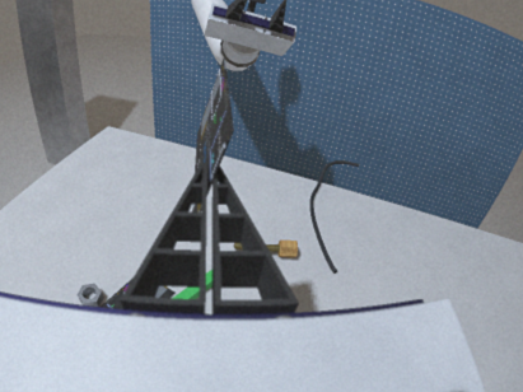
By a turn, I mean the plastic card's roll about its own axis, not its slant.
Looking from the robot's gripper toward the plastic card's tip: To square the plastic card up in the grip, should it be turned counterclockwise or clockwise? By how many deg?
15° counterclockwise
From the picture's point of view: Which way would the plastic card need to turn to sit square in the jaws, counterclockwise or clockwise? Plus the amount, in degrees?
15° counterclockwise
